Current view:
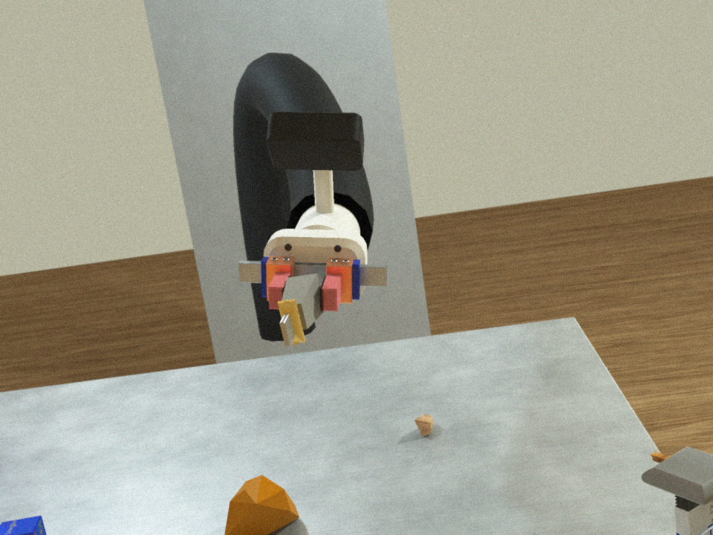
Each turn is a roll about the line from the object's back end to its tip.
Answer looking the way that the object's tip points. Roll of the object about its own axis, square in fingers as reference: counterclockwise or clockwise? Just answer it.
Clockwise
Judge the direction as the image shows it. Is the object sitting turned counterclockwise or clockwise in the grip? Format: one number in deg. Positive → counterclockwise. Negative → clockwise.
11.9
